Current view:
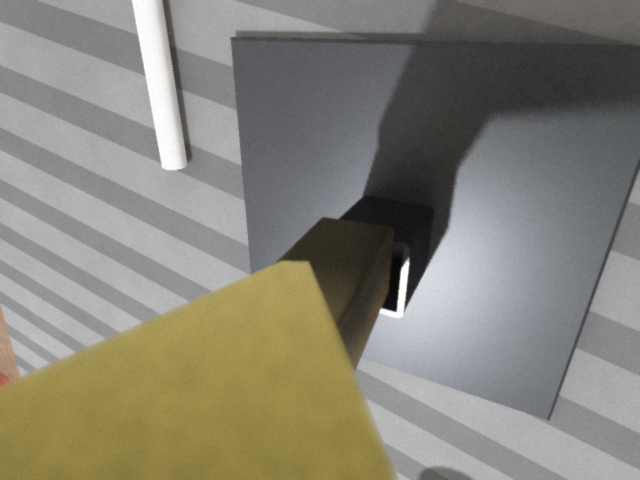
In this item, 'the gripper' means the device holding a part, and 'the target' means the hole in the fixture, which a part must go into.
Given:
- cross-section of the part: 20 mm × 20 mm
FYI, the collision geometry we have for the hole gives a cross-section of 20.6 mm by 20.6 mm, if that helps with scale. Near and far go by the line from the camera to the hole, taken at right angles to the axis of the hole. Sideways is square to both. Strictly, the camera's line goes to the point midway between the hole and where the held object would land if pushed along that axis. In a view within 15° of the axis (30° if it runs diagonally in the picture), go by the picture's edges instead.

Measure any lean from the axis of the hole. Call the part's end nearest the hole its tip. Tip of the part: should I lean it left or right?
Right.
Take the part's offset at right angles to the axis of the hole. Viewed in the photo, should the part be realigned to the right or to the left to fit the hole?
Right
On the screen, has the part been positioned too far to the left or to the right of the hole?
It has been positioned too far to the left.
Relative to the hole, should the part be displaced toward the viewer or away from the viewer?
Away from the viewer
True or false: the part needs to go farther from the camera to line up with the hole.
True
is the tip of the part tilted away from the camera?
yes
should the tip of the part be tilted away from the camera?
no
